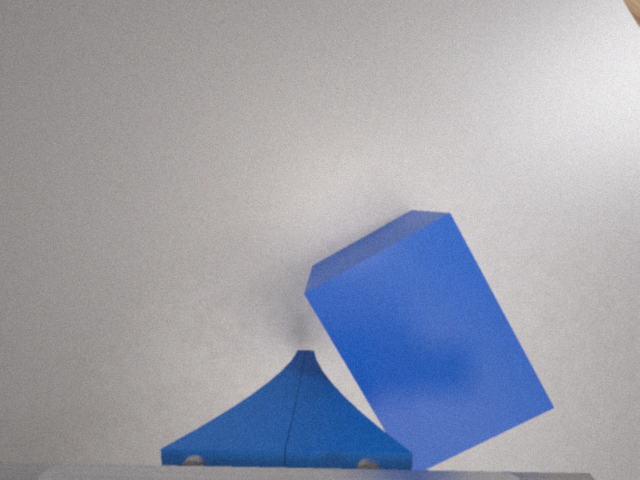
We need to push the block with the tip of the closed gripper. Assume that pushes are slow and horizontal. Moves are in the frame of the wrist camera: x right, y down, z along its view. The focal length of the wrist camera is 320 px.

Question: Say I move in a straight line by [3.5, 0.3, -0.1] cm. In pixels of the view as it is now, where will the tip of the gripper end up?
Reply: [396, 375]

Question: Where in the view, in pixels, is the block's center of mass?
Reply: [411, 324]

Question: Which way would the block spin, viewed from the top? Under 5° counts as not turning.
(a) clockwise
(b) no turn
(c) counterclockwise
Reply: c

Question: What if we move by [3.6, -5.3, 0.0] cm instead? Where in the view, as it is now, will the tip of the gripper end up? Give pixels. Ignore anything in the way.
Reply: [397, 232]

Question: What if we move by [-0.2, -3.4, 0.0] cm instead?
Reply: [300, 279]
